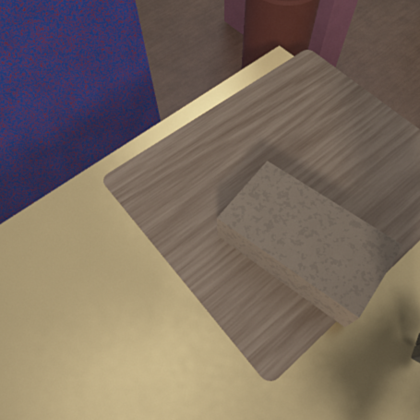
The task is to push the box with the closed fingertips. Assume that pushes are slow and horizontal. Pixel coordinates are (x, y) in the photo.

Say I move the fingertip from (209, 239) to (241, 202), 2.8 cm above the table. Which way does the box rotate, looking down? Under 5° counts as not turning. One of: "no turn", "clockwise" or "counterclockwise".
clockwise
